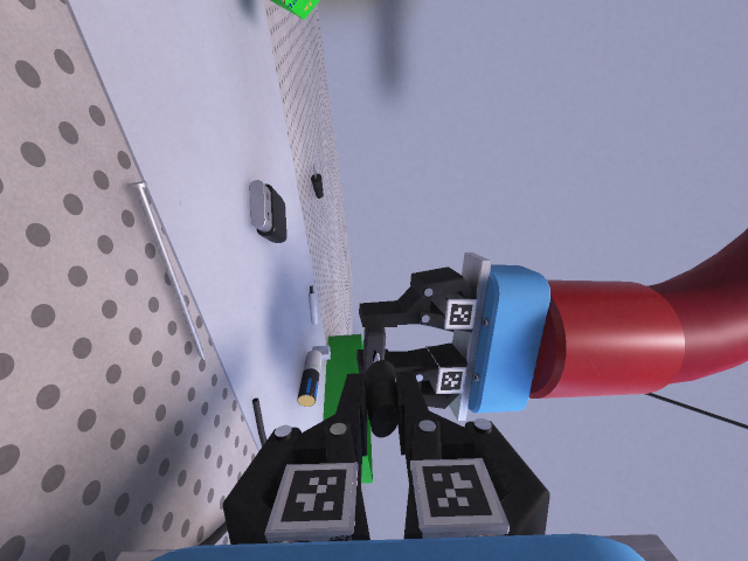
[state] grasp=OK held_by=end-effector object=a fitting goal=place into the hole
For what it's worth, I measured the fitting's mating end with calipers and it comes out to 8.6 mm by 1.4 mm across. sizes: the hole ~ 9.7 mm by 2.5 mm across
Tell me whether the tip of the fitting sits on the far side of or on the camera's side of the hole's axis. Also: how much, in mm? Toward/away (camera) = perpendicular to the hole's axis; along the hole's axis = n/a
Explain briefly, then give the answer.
Leading end at (375, 360), hole at (375, 358)
Gap along the axis ≈ 22.3 mm
Pushed straight in, it lands at (374, 338)
Its miss has a component of 20.3 px towards the camera
Scale that way ≈ 1.73 px/mm
Offset = 20.3 / 1.73 = 11.7 mm
Answer: 11.7 mm to the camera's side

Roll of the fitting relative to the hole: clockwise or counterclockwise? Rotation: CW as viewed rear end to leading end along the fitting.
Clockwise

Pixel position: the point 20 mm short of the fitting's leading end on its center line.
(379, 386)

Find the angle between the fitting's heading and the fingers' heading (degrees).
4

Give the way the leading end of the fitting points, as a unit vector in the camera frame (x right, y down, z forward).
[-0.07, -0.28, 0.96]

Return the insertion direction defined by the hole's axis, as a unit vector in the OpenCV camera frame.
[-0.03, -0.27, 0.96]

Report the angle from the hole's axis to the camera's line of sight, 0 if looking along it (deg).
29

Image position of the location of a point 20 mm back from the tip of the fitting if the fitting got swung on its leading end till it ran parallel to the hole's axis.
(377, 385)
